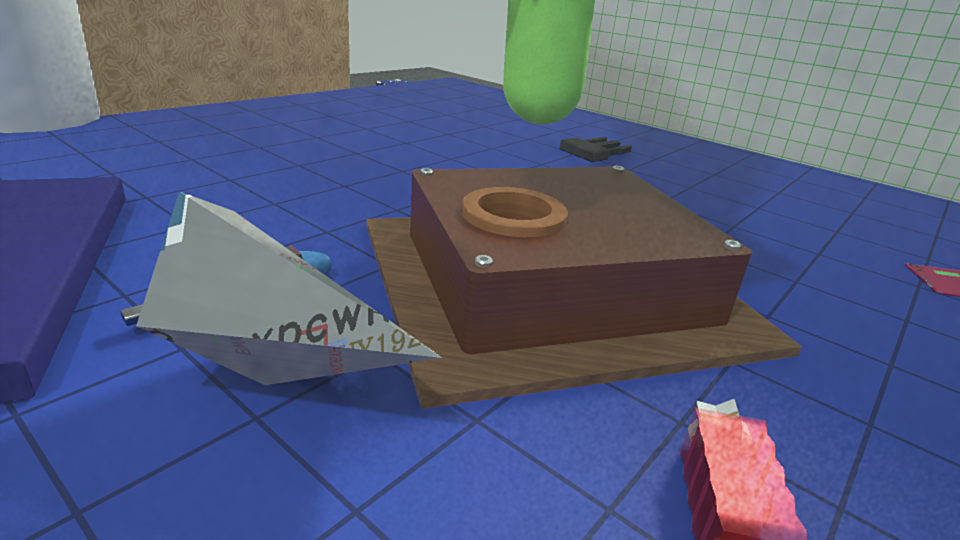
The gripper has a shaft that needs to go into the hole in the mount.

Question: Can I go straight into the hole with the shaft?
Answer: No. Tilt the shaft's rear end 2 deg right, pivoting on its tip. Shift the shaft 5 mm left and 1 mm away from the camera. Then slide it straight in.

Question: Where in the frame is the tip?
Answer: x=539, y=122

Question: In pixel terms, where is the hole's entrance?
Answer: x=515, y=205

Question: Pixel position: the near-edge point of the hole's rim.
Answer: x=512, y=219

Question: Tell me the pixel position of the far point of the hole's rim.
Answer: x=517, y=192

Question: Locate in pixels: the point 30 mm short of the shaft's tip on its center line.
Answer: x=549, y=21

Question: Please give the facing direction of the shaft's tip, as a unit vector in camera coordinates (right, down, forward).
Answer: [-0.05, 0.89, 0.45]

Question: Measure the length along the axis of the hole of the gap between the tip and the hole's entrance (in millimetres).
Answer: 29 mm

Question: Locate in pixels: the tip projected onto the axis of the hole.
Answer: x=525, y=120

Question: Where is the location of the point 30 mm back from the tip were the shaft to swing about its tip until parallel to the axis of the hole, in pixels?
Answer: x=553, y=21

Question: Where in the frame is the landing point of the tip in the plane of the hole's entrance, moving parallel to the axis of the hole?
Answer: x=528, y=207

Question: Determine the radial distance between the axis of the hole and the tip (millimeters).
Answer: 5 mm
